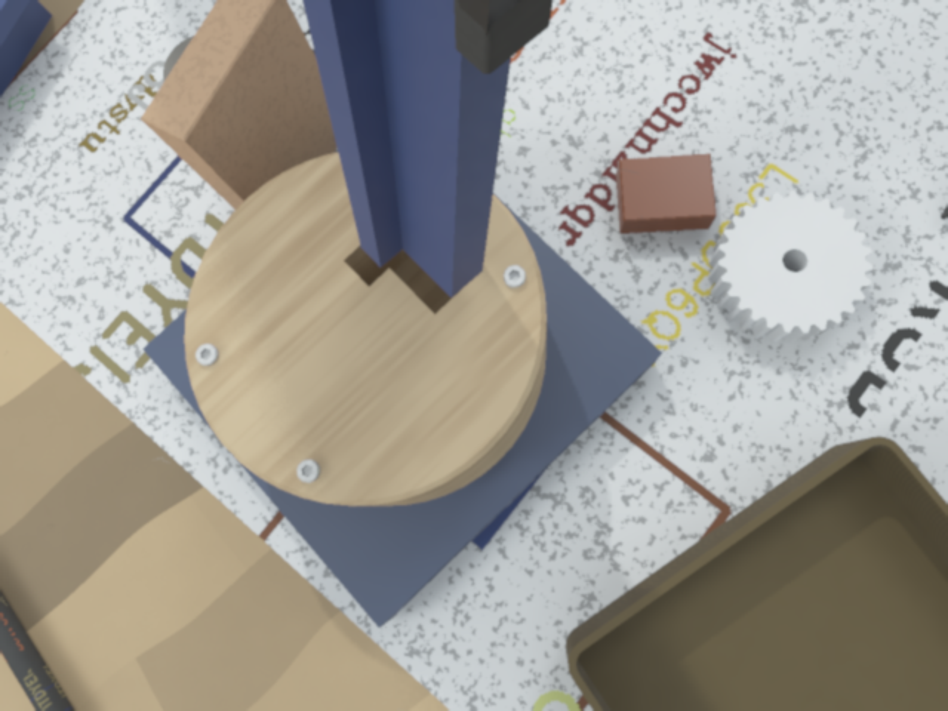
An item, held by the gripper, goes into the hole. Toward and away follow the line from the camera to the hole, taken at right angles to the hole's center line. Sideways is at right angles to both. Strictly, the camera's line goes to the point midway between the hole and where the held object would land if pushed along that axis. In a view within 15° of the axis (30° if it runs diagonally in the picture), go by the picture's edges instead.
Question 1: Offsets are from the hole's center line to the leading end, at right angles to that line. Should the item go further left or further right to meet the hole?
left

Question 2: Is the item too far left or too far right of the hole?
right

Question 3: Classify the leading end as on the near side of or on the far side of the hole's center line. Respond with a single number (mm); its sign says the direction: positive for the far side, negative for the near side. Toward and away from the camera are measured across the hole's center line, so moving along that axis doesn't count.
-3.3

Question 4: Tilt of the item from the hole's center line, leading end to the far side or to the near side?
near side

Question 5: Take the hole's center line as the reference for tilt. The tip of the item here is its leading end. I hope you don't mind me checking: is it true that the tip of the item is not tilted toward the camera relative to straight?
No
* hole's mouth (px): (417, 260)
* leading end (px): (432, 250)
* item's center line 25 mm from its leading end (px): (431, 204)
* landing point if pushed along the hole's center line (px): (438, 262)
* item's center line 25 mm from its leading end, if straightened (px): (416, 213)
